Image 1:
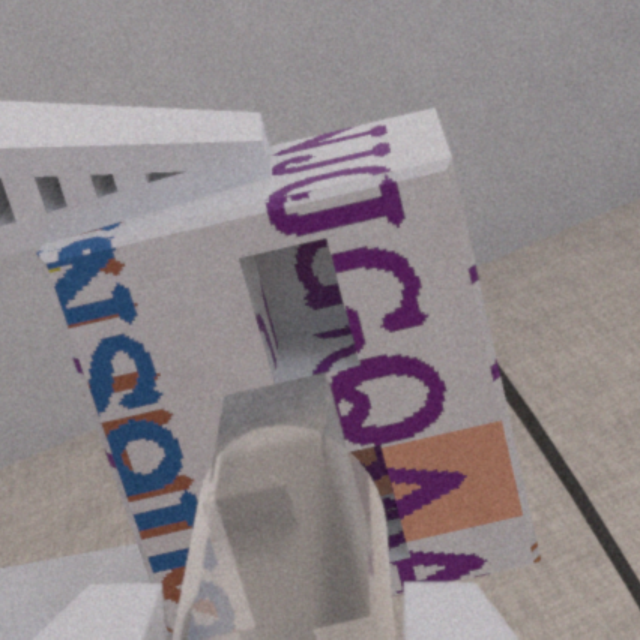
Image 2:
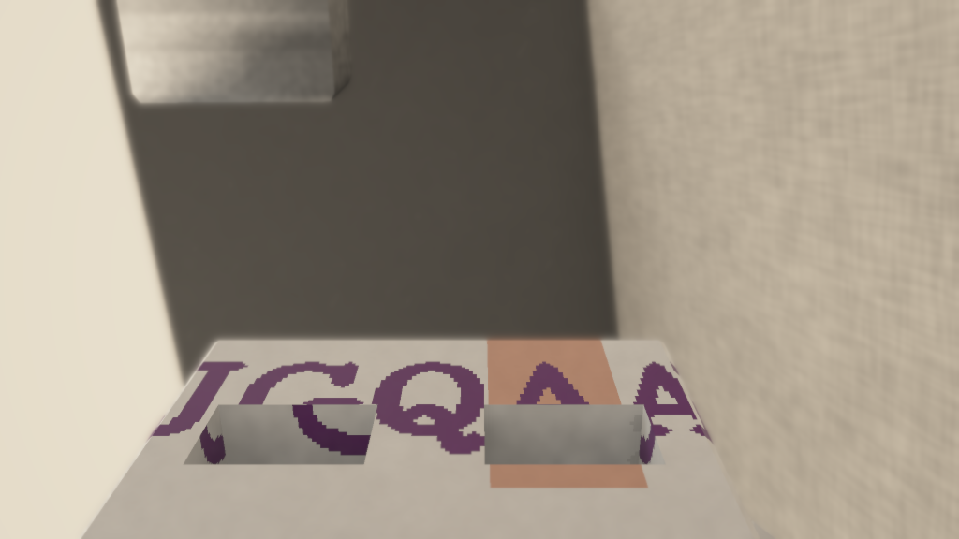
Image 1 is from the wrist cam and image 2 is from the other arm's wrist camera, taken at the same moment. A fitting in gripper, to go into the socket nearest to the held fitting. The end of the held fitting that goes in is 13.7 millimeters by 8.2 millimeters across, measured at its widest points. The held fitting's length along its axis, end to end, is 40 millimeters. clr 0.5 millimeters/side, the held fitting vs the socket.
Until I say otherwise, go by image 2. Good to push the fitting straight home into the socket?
Yes. It's lined up and straight, so push it straight in.
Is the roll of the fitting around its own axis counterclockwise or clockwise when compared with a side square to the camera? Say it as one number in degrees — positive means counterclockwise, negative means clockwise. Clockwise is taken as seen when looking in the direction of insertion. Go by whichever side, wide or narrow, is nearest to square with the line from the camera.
-16.3
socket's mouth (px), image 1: [300, 312]
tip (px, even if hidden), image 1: [296, 454]
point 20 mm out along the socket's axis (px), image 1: [296, 403]
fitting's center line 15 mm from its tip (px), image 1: [291, 562]
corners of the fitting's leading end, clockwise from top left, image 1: [228, 394], [324, 372], [362, 511], [270, 532]
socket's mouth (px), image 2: [286, 432]
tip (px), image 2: [251, 93]
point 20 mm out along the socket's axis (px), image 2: [262, 211]
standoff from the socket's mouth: 28.9 mm
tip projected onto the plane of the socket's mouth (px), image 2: [287, 431]
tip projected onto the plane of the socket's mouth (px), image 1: [302, 312]
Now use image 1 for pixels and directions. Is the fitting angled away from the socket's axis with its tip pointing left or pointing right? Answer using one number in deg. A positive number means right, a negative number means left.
0.4
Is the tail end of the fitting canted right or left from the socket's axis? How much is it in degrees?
0.4° left
